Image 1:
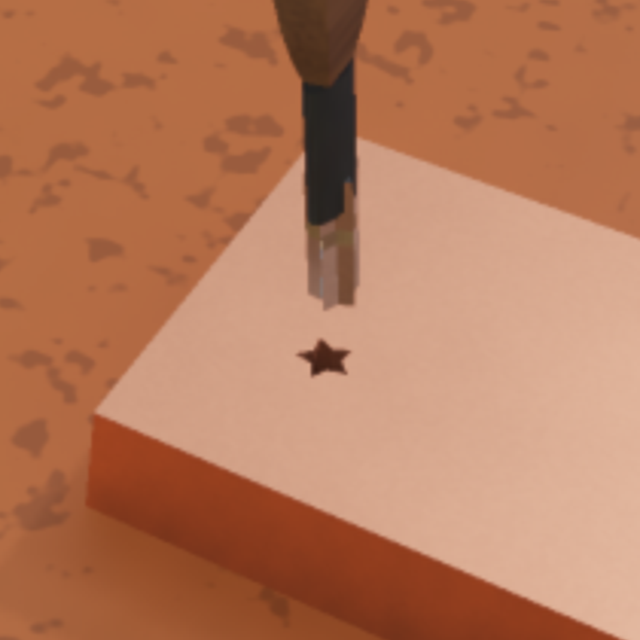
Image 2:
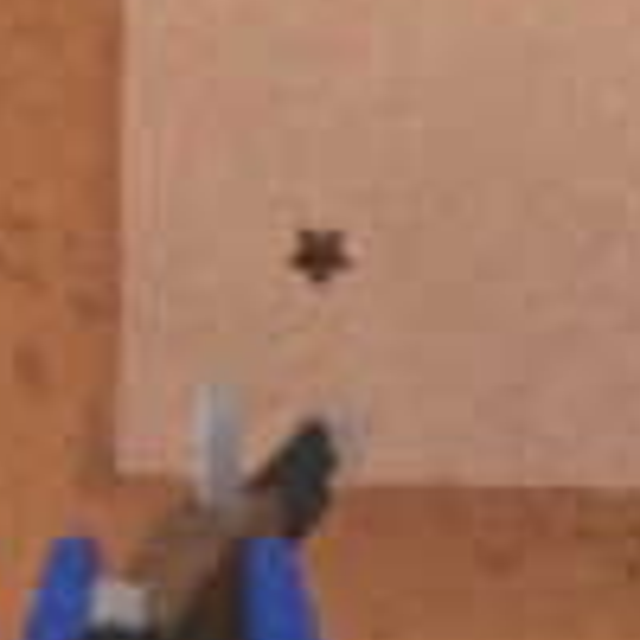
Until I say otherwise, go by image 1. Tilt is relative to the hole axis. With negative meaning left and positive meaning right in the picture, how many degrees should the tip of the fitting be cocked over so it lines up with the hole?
-9.9°
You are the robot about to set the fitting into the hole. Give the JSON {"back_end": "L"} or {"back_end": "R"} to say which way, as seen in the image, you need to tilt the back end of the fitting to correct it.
{"back_end": "R"}
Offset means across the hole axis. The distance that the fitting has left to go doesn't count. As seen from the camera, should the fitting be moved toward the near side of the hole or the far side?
far
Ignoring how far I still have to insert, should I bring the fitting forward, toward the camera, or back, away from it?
I should bring it back.
